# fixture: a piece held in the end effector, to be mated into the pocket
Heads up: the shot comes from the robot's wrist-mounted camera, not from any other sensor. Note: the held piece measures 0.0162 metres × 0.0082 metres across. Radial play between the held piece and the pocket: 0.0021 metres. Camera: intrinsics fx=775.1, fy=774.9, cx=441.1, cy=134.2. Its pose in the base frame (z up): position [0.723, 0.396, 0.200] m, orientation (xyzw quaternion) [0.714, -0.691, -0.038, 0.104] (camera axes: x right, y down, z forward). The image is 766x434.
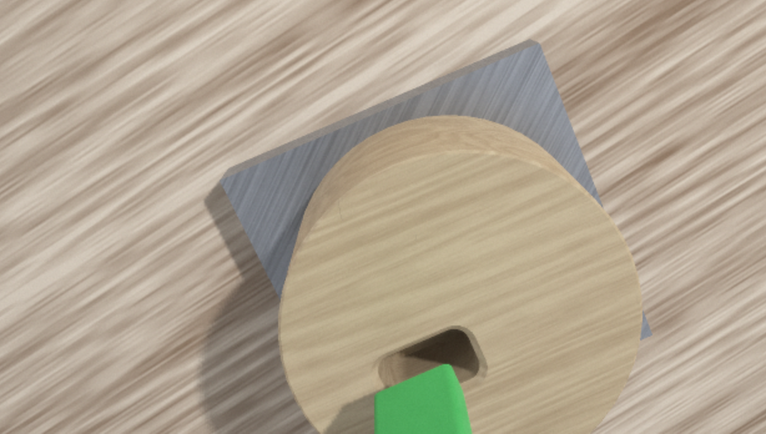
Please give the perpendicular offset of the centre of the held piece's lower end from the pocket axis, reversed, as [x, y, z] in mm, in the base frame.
[-1.6, -3.0, 0.0]

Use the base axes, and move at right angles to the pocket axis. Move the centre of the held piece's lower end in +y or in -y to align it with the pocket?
-y

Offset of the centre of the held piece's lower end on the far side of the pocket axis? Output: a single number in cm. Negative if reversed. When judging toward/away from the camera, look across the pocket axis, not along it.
-0.2

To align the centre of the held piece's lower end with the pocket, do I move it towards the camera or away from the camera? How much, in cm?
away, 0.2 cm

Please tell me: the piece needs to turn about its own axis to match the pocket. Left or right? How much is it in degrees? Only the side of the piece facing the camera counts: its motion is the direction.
0 degrees

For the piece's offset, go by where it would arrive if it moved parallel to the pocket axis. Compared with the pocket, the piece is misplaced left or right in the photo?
Left

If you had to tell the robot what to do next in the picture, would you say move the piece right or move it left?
I'd say move it right.

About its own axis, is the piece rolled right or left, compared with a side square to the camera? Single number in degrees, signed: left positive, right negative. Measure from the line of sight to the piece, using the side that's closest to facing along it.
17

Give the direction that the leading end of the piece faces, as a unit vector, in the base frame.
[0.00, 0.00, -1.00]

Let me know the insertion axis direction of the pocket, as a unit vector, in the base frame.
[0.00, 0.00, -1.00]
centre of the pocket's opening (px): (429, 371)
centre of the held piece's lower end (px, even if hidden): (418, 393)
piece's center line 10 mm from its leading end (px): (421, 422)
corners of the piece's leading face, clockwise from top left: (377, 394), (446, 364), (459, 392), (390, 422)
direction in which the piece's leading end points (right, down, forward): [-0.09, -0.20, 0.98]
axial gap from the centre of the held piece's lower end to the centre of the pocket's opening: 1.2 cm
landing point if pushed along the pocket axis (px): (415, 364)
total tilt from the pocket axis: 0 degrees
